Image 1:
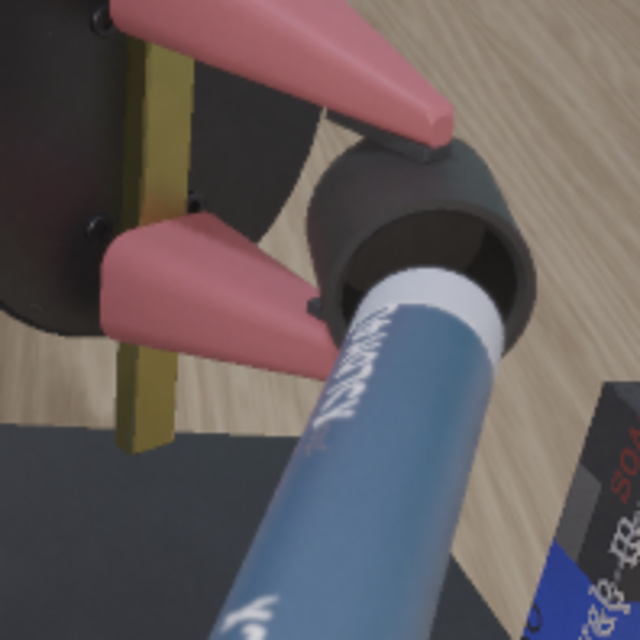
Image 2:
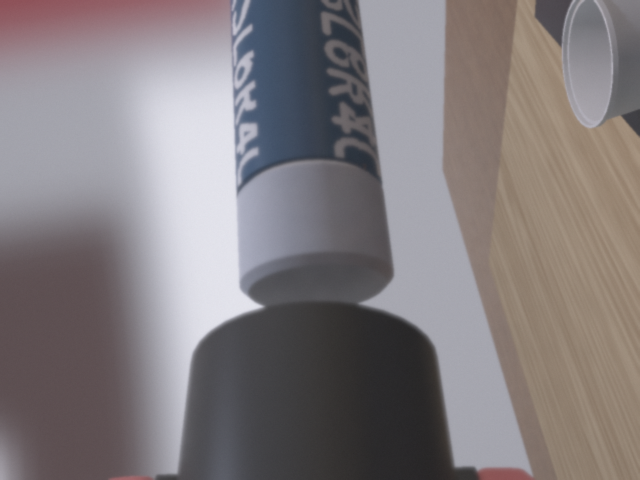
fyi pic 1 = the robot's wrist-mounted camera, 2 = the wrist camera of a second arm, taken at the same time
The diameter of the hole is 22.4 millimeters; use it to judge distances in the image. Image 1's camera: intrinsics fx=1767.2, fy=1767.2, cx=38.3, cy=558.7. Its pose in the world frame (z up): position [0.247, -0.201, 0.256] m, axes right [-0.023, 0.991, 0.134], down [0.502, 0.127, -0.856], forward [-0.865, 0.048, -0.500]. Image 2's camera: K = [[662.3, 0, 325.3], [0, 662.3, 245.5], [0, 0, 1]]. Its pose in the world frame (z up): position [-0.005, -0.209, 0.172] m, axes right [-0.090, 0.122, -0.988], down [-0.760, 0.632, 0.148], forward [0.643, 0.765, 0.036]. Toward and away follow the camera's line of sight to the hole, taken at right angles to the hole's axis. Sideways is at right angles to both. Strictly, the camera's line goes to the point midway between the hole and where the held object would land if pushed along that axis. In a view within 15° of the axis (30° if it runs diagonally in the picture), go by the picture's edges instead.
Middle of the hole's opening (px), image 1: [430, 298]
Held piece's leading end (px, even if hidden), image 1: [428, 336]
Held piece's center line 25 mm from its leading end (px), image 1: [398, 419]
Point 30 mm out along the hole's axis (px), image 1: [470, 411]
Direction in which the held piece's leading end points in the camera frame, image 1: [0.31, -0.48, 0.82]
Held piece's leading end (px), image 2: [317, 289]
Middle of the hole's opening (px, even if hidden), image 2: [314, 371]
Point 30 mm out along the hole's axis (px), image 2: [311, 180]
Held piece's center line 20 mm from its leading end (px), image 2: [305, 144]
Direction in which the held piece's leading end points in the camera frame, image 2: [0.08, 0.92, -0.39]
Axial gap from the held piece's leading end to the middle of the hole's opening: 9.9 mm
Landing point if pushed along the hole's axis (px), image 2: [319, 363]
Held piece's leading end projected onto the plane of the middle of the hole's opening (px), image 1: [416, 301]
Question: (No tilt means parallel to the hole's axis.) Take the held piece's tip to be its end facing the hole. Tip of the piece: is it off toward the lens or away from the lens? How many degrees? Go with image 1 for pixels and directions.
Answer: Away from the lens, 10°
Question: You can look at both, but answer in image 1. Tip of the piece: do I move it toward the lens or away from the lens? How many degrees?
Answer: Toward the lens, 10°
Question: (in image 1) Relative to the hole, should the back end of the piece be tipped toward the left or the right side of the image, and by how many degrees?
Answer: Toward the right side, 14 degrees
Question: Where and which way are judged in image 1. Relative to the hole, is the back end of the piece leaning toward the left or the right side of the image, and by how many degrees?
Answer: Toward the left side, 14 degrees
